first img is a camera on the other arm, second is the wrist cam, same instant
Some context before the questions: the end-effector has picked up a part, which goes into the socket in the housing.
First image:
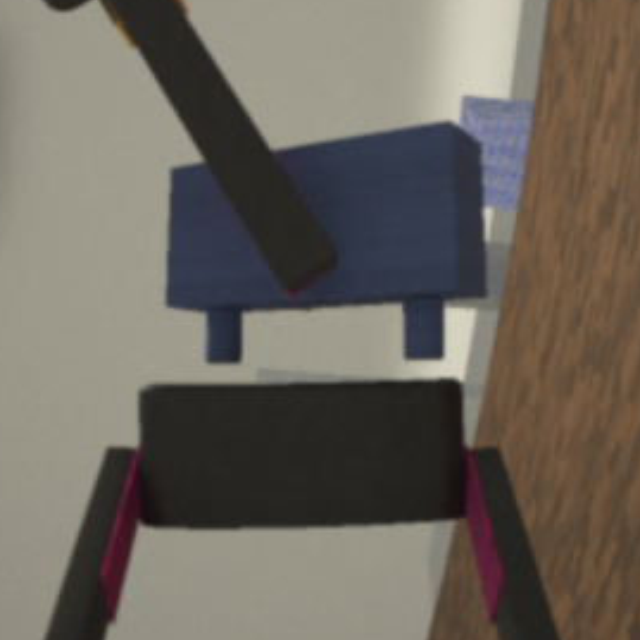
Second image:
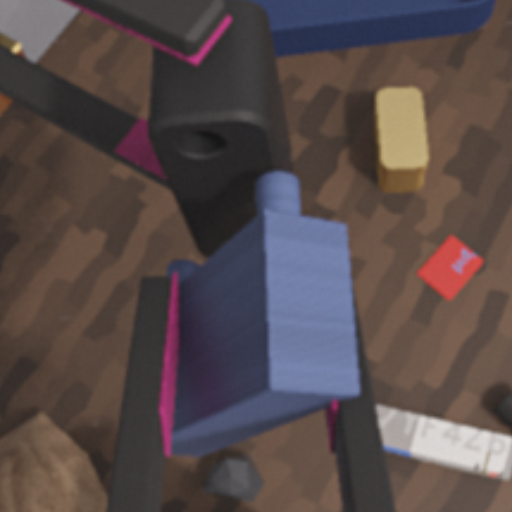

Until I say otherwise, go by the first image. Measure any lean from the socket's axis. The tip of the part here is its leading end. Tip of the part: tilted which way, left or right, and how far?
2° to the left

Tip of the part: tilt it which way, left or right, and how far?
2° to the right

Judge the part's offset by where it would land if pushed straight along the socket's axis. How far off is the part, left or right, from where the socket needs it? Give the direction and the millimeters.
3.5 mm right

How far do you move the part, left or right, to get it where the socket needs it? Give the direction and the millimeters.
3.5 mm left

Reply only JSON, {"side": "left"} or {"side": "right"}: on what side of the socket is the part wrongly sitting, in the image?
{"side": "right"}
